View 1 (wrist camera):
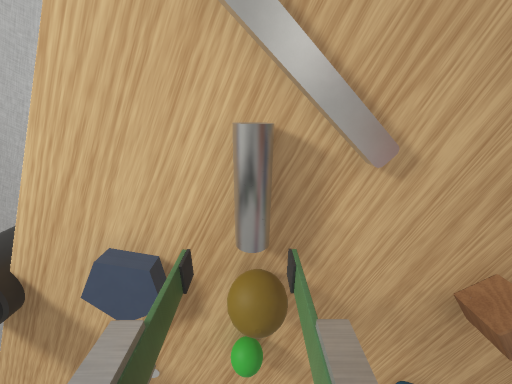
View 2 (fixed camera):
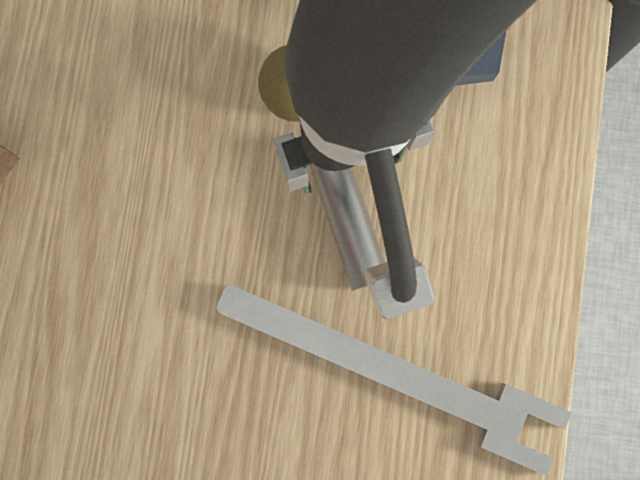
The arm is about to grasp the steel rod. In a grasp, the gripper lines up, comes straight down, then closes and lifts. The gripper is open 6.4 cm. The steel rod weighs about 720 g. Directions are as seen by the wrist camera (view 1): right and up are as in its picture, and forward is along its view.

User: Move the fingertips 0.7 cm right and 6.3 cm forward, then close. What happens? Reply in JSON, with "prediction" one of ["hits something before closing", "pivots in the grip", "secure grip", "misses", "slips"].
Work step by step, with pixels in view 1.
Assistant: Open fingertips: (219, 239) and (285, 239)
Their height above the table: 1.3 cm
Way in: clear.
The fingers overlap it by 2.0 cm from their tips.
Width at the pads: 3.2 cm
Once gripped, the pads press on it head-on.
Weight: about 720 g
Center of mass: (252, 189), 5.2 cm horizontally from the middle of where it's gripped
That's more twist than the pads can resist.
Answer: {"prediction": "pivots in the grip"}

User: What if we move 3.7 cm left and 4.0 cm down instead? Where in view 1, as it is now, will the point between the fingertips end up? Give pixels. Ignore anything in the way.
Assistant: (185, 320)

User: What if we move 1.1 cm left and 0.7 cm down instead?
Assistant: (223, 271)
